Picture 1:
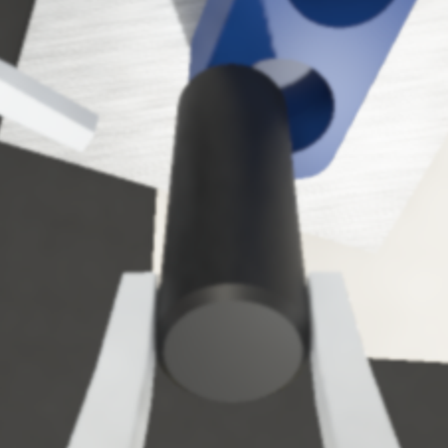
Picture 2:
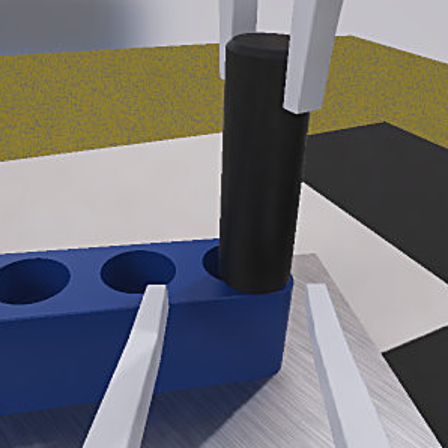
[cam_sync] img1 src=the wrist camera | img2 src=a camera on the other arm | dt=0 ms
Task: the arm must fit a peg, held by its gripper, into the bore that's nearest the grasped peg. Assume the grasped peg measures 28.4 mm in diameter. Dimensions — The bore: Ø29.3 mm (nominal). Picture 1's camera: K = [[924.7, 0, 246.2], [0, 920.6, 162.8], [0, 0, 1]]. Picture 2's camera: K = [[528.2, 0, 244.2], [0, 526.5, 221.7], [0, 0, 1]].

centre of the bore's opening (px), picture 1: [279, 108]
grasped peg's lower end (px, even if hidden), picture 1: [231, 109]
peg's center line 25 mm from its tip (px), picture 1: [232, 160]
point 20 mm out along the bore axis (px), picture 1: [282, 150]
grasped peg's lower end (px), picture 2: [254, 275]
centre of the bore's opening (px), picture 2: [237, 262]
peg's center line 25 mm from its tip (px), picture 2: [258, 220]
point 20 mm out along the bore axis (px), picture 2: [241, 220]
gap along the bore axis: 1.6 mm
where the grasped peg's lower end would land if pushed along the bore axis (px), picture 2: [253, 278]
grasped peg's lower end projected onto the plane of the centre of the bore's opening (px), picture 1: [231, 106]
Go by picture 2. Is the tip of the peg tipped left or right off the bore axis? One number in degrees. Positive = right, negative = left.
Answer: 1
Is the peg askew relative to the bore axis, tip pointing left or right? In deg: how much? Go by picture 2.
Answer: right, 1°
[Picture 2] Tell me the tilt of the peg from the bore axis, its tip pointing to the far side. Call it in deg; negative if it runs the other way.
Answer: 1
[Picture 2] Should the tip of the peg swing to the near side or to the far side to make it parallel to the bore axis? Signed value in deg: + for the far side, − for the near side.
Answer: -1
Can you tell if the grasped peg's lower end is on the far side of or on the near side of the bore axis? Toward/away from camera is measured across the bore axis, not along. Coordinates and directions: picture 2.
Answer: near side
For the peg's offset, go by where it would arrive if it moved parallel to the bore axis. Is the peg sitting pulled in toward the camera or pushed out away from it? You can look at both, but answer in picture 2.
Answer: Pulled in toward the camera, 10.1 mm.
